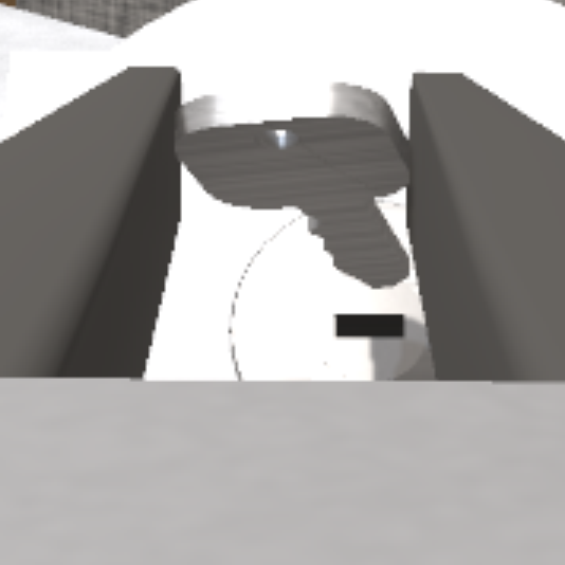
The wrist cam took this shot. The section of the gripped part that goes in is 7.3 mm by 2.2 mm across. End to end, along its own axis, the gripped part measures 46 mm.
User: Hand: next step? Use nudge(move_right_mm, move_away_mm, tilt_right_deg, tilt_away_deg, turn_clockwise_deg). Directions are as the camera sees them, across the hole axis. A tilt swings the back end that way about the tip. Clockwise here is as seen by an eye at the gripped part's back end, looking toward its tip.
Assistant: nudge(-0.7, -3.0, 16, 4, -1)
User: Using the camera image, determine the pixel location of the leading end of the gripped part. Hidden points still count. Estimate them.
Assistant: (382, 278)
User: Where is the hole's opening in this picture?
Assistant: (369, 326)
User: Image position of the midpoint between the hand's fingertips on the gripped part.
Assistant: (295, 145)
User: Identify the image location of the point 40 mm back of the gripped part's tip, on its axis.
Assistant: (282, 130)
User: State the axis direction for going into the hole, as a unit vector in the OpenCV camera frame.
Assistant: [-0.06, 0.46, 0.89]
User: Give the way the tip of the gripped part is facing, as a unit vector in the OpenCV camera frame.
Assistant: [0.22, 0.42, 0.88]
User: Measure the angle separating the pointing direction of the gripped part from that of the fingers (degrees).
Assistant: 42°
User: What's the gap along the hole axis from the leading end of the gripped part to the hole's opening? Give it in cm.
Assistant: 0.73 cm
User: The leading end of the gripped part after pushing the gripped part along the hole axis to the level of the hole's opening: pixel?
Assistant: (379, 302)
